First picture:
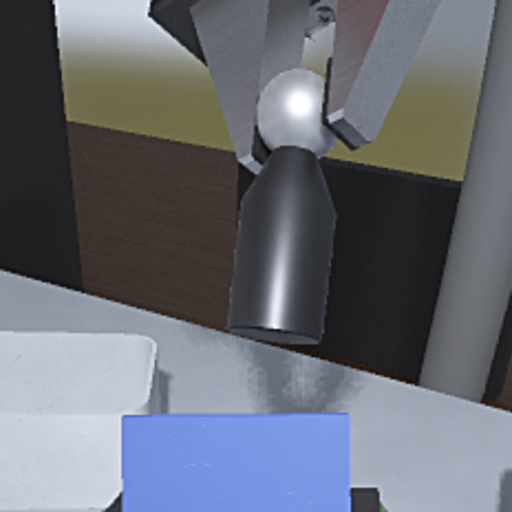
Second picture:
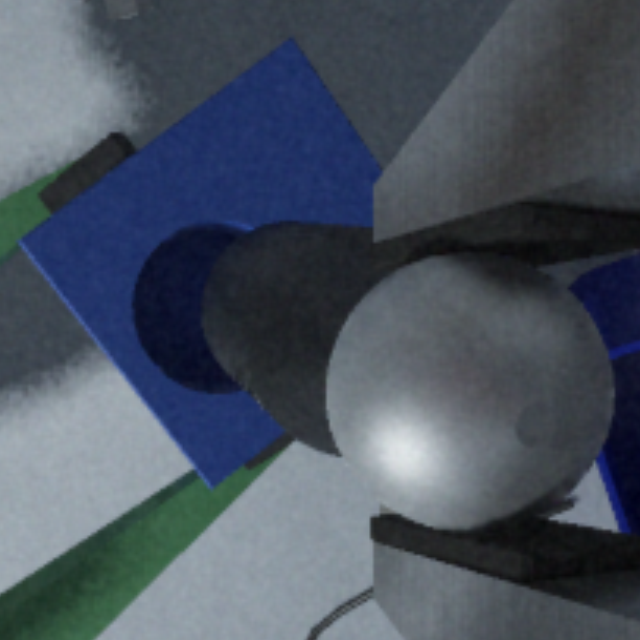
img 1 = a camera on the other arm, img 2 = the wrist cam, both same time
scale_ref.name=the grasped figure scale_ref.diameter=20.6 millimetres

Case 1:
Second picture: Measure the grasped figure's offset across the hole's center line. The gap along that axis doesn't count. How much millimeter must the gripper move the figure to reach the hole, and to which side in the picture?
5.9 mm to the left
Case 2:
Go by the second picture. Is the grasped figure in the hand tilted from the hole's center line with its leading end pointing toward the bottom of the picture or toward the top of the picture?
up
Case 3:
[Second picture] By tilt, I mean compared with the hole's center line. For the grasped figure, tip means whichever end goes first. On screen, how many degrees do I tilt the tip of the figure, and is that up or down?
6°, down
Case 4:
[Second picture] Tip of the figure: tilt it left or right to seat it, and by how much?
Right by 3°
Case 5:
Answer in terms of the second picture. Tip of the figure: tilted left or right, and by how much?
Left by 3°
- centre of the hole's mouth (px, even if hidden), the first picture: [255, 416]
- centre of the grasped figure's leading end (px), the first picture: [274, 336]
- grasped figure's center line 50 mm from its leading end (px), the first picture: [301, 105]
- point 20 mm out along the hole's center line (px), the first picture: [254, 321]
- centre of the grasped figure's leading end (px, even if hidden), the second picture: [286, 309]
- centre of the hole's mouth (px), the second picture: [219, 307]
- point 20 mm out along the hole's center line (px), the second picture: [240, 308]
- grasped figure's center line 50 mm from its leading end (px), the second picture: [482, 400]
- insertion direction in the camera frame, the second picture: [-0.16, -0.10, 0.98]
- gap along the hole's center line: 17.4 mm
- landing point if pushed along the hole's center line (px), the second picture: [261, 308]
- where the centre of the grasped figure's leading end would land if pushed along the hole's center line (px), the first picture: [274, 417]
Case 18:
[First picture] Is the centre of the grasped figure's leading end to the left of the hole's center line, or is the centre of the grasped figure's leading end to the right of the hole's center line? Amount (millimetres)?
right, 4.1 mm
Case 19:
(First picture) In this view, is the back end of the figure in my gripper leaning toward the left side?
No
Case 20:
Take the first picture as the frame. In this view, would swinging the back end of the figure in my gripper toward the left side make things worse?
No
